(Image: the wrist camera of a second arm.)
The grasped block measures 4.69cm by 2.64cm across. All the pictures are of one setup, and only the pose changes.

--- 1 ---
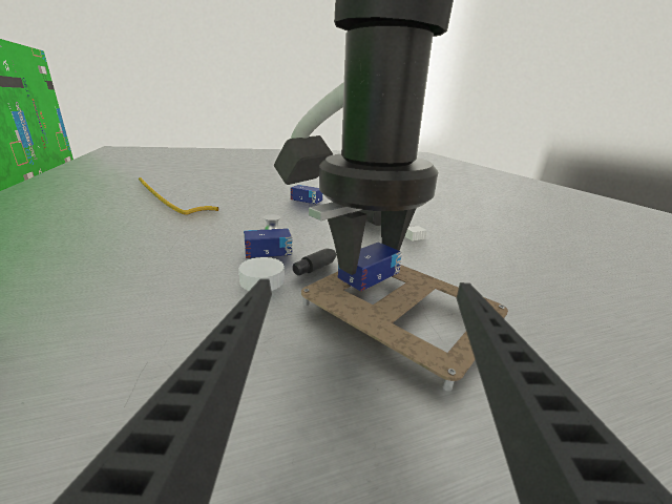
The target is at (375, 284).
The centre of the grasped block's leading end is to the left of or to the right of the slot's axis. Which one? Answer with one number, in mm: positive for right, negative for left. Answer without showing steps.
-6.4
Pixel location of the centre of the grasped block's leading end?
(369, 276)

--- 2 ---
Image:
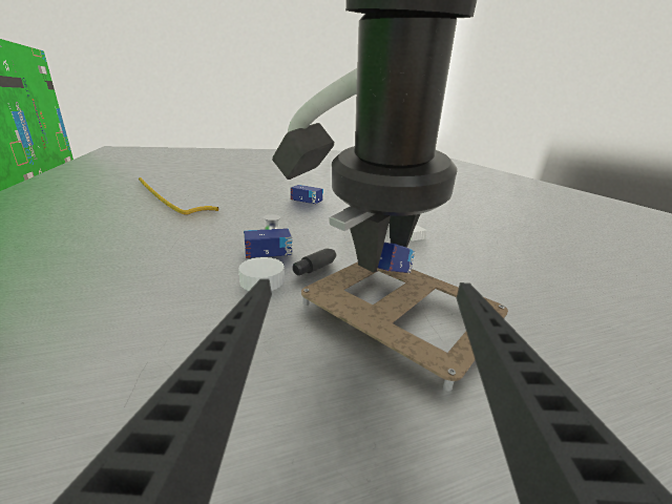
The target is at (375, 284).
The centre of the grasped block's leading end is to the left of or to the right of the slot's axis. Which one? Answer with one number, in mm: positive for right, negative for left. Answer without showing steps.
6.2
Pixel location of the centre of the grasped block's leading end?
(385, 268)

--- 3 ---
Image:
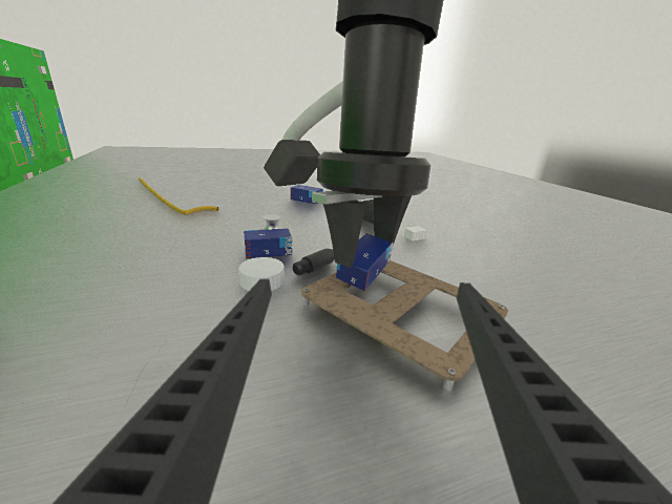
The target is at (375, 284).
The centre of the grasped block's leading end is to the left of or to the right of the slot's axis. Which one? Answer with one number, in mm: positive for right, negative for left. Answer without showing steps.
-11.4
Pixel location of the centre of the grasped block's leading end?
(363, 270)

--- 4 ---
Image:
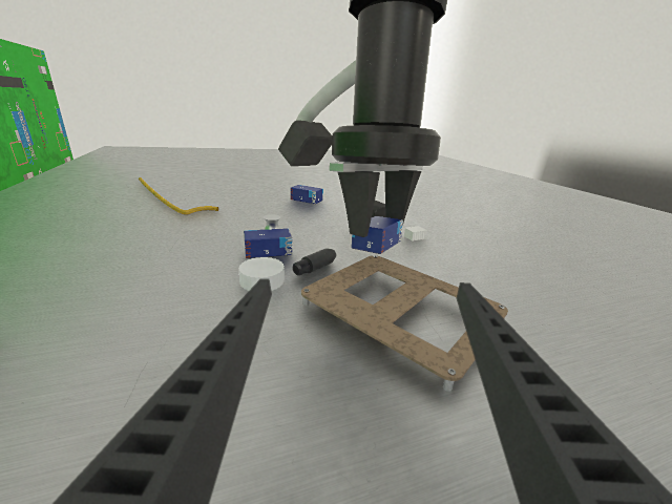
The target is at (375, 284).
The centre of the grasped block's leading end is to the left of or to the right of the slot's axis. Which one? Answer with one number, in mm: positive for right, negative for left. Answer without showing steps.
-3.1
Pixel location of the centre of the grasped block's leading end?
(377, 245)

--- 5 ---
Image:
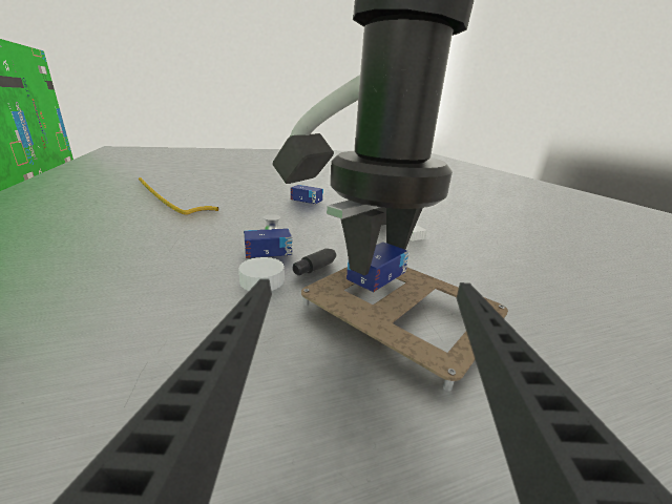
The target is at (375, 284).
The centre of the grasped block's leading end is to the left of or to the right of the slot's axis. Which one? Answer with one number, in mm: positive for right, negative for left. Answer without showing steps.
0.0
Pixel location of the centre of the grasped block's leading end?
(377, 276)

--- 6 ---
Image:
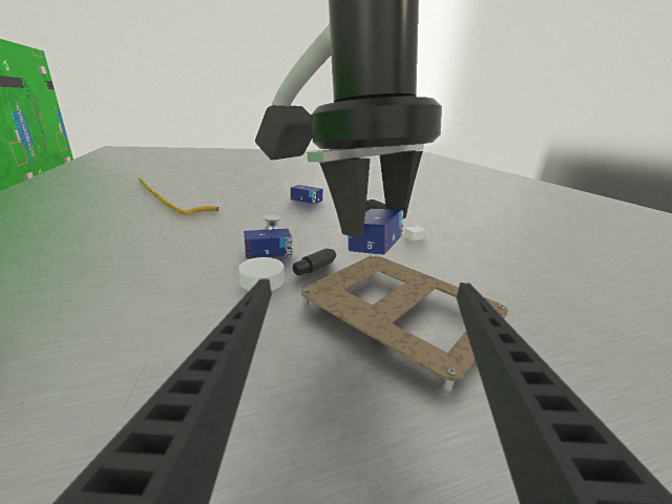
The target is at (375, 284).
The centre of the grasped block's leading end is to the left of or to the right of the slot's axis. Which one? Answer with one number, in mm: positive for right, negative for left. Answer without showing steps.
-2.9
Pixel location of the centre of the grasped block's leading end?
(377, 243)

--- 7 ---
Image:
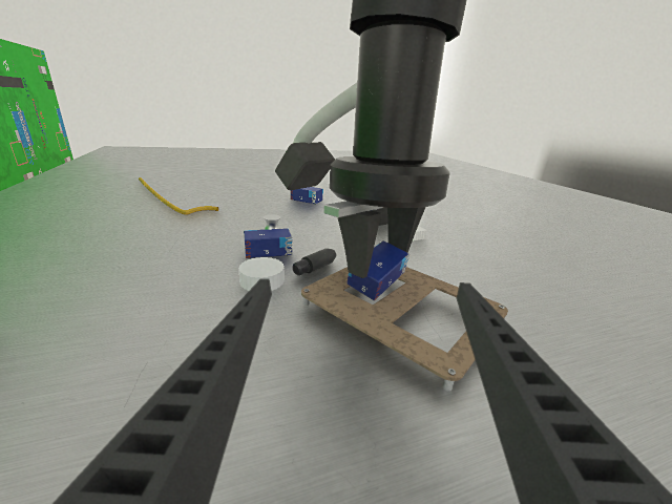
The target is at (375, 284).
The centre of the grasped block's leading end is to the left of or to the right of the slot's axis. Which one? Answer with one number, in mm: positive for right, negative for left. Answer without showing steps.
-0.1
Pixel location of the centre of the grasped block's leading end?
(376, 278)

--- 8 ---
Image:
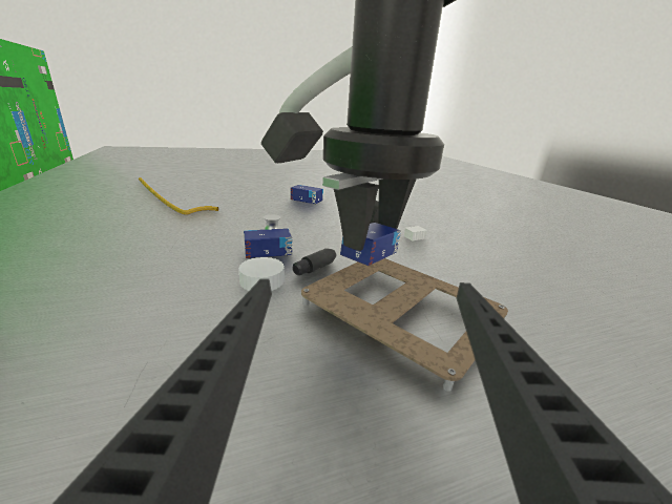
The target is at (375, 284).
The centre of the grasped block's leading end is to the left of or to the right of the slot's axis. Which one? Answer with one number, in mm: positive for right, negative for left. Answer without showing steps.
-8.2
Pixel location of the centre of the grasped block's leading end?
(369, 254)
